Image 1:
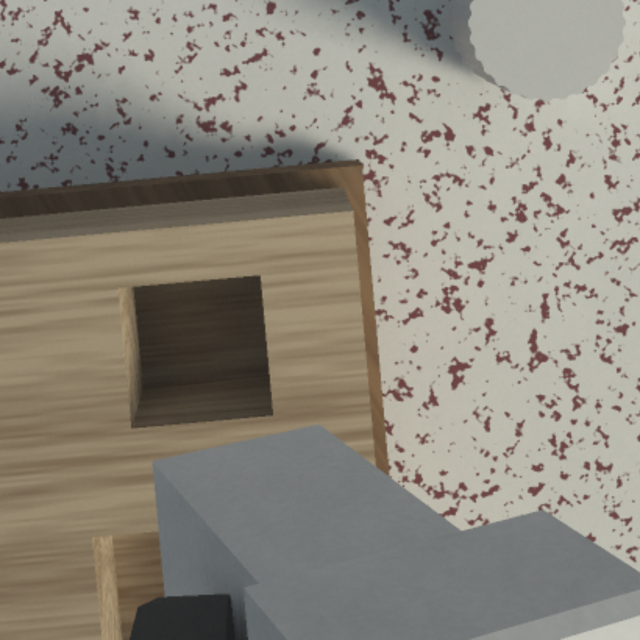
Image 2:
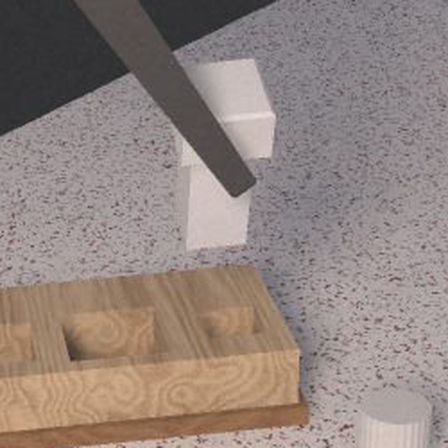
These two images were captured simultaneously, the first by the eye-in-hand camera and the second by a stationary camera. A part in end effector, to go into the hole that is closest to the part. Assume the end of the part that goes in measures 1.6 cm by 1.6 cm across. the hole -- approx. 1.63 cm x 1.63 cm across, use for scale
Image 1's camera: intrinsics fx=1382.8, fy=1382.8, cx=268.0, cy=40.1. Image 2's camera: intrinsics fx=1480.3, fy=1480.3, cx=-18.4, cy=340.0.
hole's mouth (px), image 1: (195, 352)
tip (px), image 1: (243, 527)
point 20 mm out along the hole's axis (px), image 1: (186, 407)
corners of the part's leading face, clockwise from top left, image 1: (150, 459), (317, 423), (332, 590), (167, 634)
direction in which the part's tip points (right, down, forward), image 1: [-0.36, -0.03, 0.93]
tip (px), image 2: (209, 227)
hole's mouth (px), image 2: (231, 321)
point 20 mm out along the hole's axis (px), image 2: (232, 258)
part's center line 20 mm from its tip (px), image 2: (214, 172)
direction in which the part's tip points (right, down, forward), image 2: [0.06, 0.65, 0.75]
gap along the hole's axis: 32.6 mm
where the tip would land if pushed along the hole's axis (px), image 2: (209, 332)
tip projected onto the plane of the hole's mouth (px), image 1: (246, 412)
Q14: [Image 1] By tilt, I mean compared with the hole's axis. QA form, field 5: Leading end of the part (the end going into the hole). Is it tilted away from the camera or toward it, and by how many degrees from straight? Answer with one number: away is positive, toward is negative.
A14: 3°
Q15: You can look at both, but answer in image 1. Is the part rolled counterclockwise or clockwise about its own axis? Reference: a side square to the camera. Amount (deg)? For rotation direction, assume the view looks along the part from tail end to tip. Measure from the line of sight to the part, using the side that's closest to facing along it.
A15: 35 degrees clockwise
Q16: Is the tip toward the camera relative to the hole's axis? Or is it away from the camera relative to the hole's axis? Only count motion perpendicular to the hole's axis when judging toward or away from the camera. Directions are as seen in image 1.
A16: away
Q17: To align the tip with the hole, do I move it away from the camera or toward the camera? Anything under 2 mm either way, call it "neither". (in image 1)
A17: toward
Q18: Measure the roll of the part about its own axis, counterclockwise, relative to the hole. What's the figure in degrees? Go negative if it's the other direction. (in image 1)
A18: 0
